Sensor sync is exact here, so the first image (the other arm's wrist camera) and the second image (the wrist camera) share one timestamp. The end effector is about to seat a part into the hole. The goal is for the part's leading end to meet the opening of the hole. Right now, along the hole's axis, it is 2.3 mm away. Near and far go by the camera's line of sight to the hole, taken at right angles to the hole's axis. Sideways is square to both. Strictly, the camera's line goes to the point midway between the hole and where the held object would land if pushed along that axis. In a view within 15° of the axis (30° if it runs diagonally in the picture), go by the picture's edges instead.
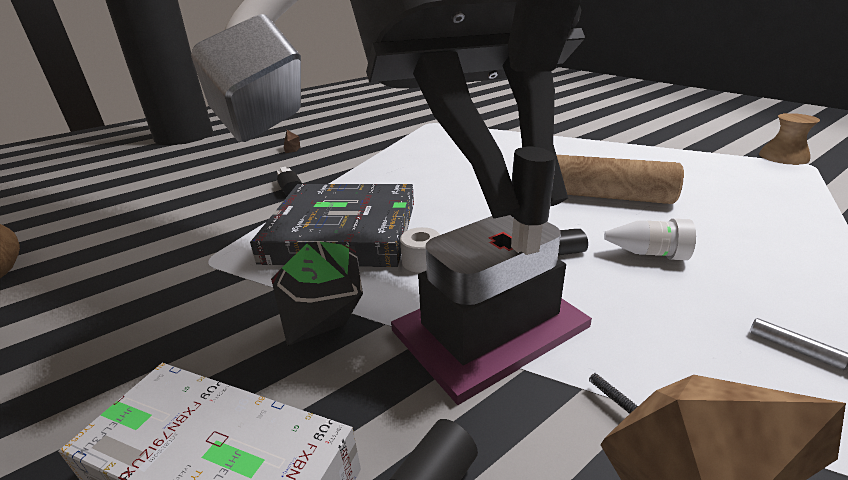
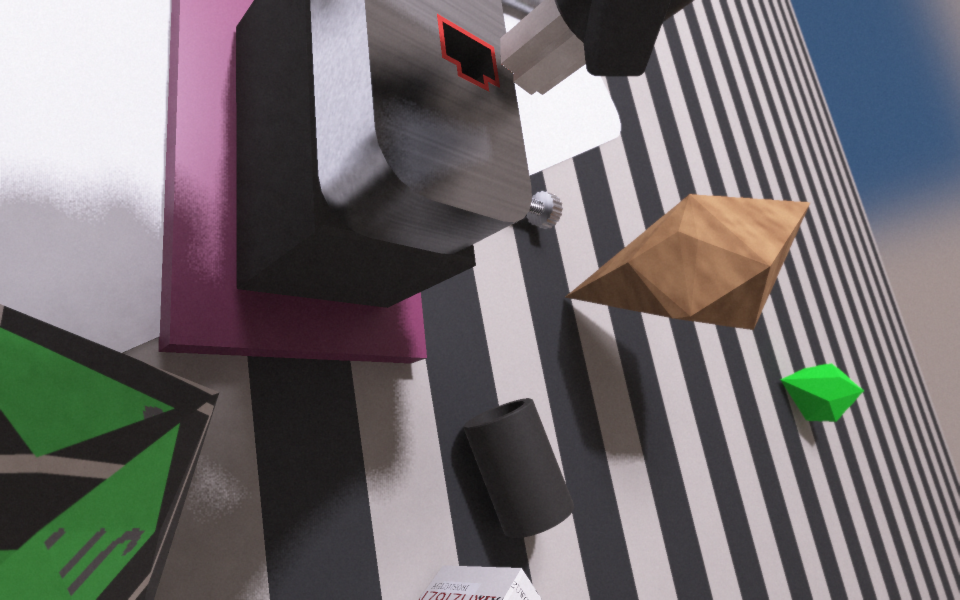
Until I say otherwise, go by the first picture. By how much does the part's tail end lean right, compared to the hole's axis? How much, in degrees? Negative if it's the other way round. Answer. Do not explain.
1

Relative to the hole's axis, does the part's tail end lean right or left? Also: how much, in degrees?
right, 1°

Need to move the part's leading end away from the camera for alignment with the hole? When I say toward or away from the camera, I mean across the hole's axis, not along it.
yes

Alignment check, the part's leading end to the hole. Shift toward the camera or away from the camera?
away

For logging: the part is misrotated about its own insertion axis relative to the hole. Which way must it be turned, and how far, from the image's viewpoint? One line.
counterclockwise 11 degrees

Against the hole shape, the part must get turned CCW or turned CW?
CCW

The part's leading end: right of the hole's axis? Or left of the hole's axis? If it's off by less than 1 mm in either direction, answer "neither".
right

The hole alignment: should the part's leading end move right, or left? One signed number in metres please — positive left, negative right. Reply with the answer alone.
0.0084

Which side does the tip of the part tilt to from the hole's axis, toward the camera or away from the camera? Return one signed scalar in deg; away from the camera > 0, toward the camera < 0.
-1
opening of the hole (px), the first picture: (506, 241)
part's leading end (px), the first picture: (525, 247)
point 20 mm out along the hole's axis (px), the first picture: (508, 201)
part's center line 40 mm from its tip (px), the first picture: (534, 158)
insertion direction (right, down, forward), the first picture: [0.04, 0.86, 0.52]
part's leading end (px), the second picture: (520, 68)
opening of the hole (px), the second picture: (469, 52)
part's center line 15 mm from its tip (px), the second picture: (582, 19)
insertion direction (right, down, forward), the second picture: [-0.69, 0.28, 0.67]
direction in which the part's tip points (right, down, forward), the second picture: [-0.68, 0.31, 0.66]
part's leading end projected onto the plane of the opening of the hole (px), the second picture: (512, 74)
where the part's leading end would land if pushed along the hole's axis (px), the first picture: (524, 251)
